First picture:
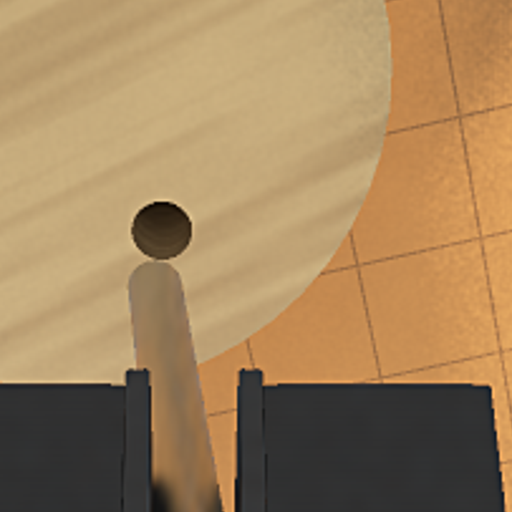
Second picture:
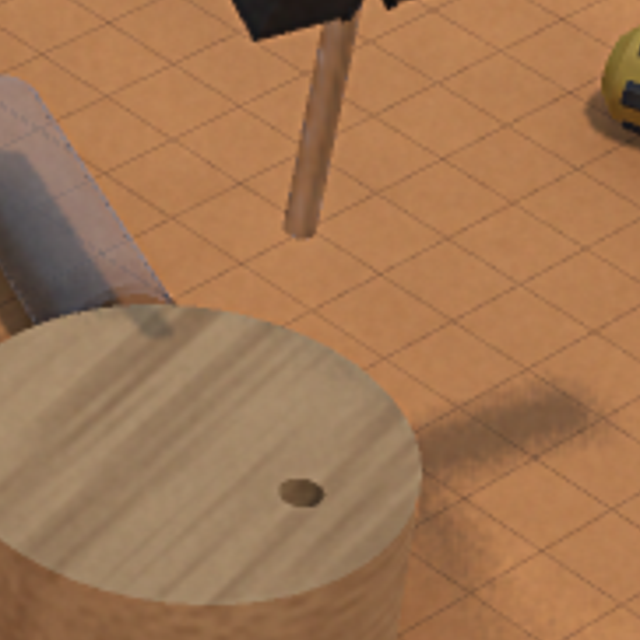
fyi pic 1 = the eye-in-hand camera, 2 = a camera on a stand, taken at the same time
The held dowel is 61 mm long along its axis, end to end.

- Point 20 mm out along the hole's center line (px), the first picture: [158, 301]
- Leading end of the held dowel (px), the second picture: [299, 231]
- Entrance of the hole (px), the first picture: [161, 230]
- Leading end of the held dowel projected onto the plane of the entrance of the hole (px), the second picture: [269, 458]
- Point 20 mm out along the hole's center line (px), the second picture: [317, 373]
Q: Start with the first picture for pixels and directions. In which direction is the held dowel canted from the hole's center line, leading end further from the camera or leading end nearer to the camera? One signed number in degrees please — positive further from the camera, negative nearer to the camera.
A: 0
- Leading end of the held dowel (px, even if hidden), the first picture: [154, 284]
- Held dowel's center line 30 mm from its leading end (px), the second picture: [338, 35]
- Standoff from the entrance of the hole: 37.5 mm
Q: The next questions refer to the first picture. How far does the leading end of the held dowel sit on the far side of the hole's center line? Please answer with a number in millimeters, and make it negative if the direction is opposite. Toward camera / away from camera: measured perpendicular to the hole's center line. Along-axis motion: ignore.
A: -8.0
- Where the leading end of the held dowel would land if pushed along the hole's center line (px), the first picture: [161, 152]
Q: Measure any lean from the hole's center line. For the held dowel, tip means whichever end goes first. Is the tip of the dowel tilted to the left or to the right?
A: The tip is tilted to the left.
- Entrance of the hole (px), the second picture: [301, 492]
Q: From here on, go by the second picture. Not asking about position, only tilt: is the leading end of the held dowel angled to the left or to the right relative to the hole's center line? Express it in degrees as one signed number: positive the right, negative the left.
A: -3
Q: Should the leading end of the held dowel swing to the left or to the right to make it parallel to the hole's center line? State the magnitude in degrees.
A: Right, 3°
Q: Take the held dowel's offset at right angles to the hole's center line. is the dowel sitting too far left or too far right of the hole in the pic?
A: too far left
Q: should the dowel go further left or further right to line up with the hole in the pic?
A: further right
